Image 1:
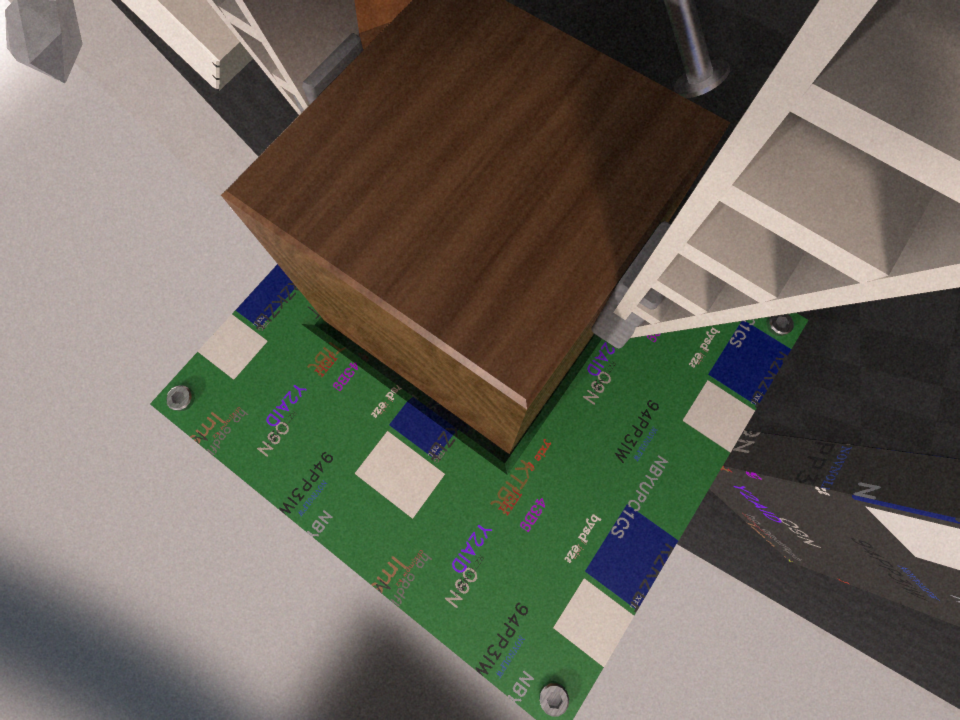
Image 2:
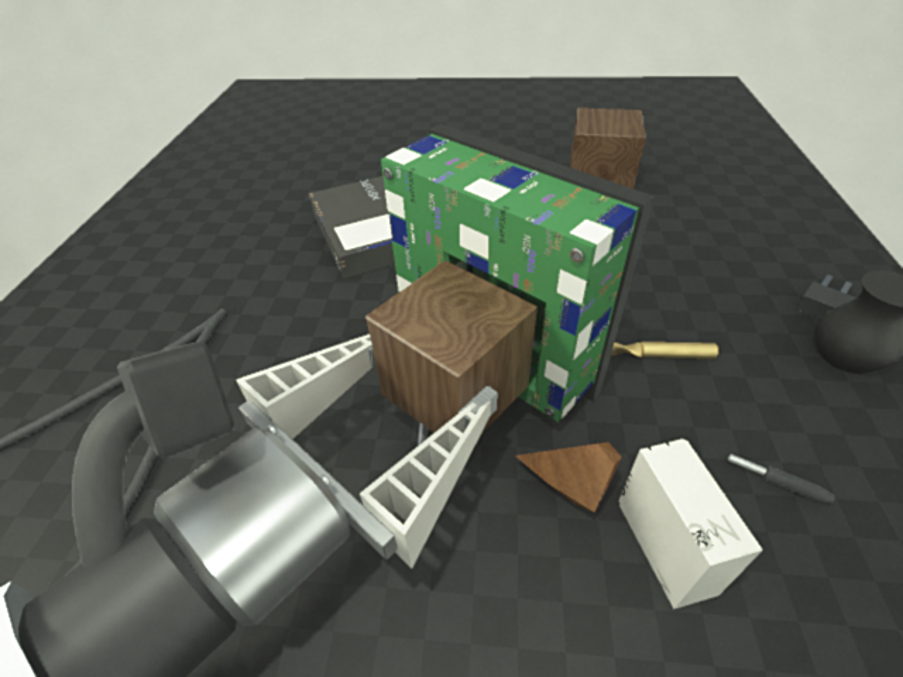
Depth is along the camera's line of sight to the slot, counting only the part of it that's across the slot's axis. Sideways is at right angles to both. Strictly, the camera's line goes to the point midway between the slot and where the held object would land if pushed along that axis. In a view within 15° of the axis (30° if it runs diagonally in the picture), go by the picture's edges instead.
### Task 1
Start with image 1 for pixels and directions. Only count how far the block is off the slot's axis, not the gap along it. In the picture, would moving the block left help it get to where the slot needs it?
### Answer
Yes

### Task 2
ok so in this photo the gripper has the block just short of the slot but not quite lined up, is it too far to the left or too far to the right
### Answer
too far to the right
